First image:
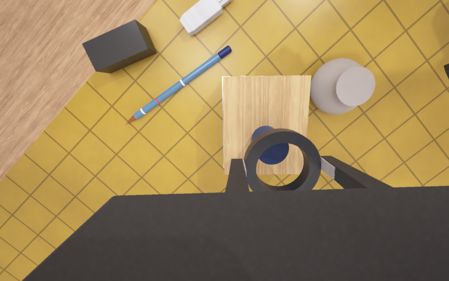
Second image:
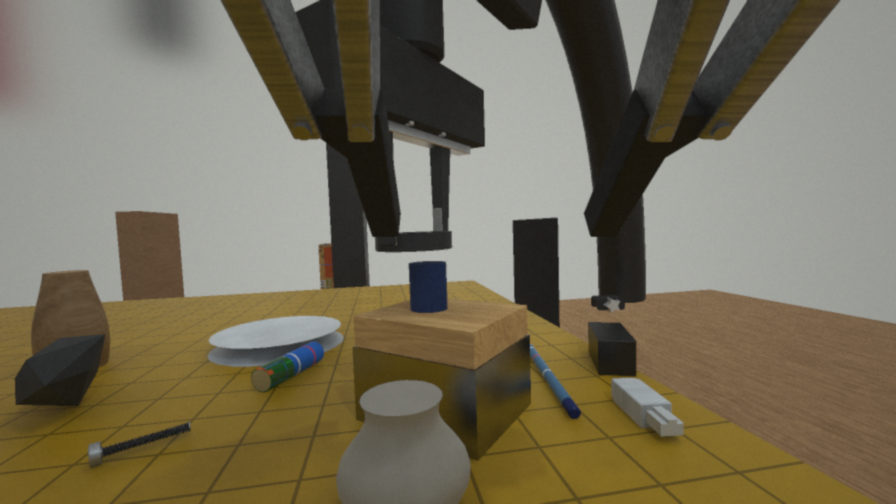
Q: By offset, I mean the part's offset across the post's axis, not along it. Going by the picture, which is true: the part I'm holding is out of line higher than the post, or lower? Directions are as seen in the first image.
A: lower
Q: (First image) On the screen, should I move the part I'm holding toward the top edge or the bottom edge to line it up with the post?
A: top
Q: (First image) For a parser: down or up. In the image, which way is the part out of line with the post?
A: down
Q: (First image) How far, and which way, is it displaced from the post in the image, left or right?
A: 3 mm right
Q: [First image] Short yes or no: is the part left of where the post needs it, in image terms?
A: No
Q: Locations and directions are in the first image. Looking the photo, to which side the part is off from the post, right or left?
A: Right
